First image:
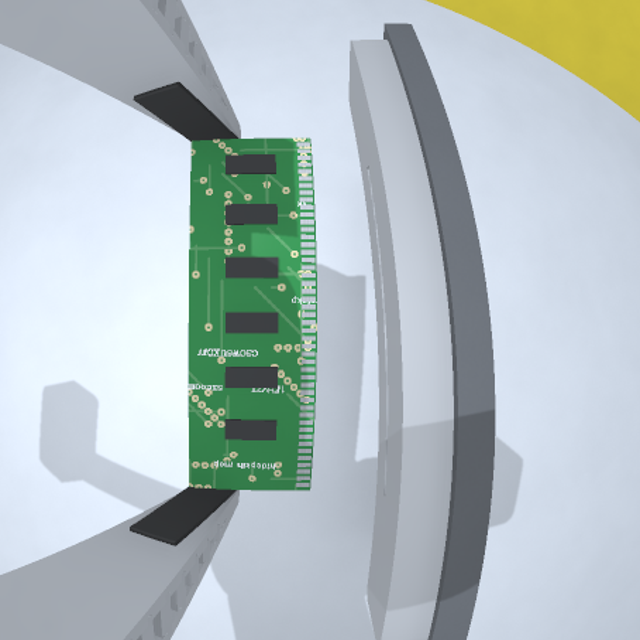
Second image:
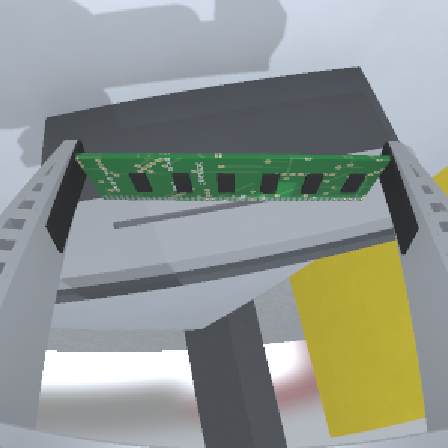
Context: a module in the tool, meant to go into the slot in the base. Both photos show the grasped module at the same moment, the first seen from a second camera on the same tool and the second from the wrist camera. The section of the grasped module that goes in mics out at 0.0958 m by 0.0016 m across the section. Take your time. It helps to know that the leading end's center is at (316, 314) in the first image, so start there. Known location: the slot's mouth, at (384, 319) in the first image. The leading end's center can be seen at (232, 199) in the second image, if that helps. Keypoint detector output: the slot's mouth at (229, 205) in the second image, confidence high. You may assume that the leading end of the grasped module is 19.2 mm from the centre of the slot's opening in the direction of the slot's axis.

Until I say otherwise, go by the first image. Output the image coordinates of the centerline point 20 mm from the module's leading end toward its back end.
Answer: (239, 314)
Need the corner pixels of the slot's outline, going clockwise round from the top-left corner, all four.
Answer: (368, 167), (385, 492), (383, 490), (367, 172)
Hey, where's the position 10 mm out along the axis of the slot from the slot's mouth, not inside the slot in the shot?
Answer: (349, 320)
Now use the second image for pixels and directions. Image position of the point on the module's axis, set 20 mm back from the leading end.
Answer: (232, 175)
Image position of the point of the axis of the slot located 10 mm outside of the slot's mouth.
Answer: (228, 193)
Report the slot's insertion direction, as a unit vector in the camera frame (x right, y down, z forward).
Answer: [0.02, 0.56, 0.83]
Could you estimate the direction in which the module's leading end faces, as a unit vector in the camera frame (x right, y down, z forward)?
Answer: [-0.01, 0.45, 0.89]
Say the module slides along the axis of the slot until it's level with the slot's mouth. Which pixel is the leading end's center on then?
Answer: (234, 223)
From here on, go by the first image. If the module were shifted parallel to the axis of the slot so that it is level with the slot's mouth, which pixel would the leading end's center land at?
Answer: (389, 311)
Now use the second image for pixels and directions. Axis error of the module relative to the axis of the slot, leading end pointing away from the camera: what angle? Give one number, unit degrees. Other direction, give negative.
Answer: 7
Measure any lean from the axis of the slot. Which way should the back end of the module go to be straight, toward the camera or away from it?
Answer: Away from the camera, by 7°.
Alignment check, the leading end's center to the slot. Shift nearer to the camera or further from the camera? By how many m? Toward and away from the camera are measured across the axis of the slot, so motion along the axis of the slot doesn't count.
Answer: further, 0.0082 m
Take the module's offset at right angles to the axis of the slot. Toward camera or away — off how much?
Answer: 8.2 mm toward the camera.
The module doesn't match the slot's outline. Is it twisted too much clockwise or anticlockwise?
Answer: clockwise
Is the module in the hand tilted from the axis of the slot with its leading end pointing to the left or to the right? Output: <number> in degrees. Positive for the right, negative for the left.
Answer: -1
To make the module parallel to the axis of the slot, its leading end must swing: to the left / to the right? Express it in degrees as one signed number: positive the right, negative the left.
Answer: 1
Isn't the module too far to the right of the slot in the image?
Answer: Yes
